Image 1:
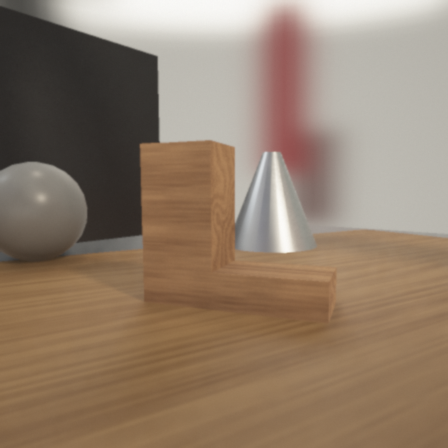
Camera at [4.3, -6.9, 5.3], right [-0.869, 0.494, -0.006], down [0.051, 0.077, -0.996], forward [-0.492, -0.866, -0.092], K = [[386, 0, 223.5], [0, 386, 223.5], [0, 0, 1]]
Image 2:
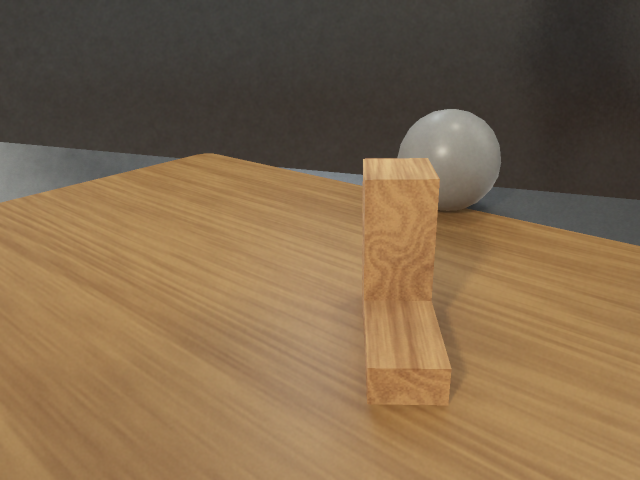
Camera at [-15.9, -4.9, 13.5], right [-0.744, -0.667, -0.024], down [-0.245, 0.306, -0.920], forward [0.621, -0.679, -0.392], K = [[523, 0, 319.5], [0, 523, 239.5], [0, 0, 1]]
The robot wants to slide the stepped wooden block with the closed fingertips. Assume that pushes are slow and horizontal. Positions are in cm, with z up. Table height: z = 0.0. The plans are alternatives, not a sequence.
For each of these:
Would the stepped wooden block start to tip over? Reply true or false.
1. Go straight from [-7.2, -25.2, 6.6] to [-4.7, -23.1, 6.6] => true
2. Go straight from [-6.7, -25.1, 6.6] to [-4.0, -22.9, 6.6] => true
